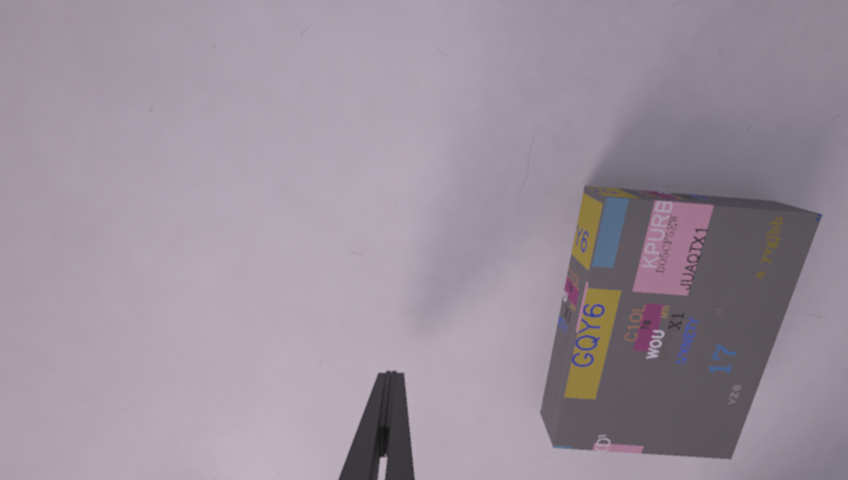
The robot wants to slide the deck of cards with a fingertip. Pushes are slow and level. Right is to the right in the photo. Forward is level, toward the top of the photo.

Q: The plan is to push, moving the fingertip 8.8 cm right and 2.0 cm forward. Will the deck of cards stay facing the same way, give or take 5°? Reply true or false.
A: true
